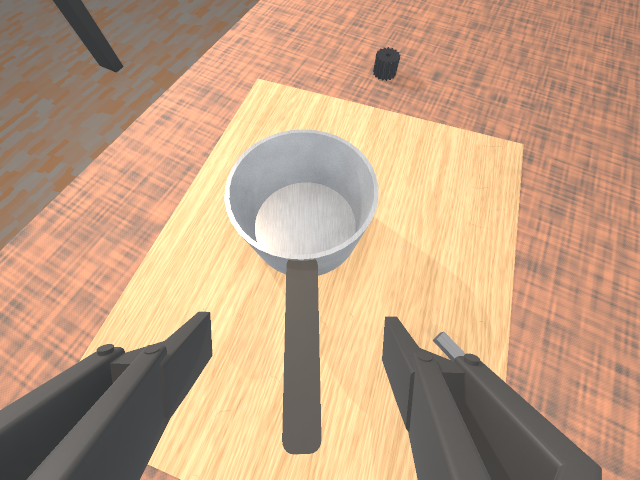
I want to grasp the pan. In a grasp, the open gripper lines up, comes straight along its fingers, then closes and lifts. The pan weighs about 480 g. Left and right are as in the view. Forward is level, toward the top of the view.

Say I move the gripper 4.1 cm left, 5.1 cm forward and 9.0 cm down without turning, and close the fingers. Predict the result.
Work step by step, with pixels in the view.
Open fingertips: [207, 280] and [303, 283]
Their height above the table: 3.0 cm
Way in: a finger hits the pan at [306, 322].
Answer: A finger hits the pan on the way in.

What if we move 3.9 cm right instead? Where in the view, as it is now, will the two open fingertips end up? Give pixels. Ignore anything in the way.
[299, 334] and [471, 338]

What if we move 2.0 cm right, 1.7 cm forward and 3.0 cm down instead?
[268, 308] and [405, 312]

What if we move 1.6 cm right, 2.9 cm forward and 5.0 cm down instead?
[268, 296] and [388, 299]

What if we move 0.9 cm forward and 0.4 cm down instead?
[217, 315] and [379, 319]

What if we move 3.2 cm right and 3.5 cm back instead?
[278, 426] and [472, 432]

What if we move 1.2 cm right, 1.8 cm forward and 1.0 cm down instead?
[246, 300] and [399, 304]

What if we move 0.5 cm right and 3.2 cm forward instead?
[230, 267] and [387, 271]

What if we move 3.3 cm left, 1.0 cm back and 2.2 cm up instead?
[95, 355] and [306, 361]
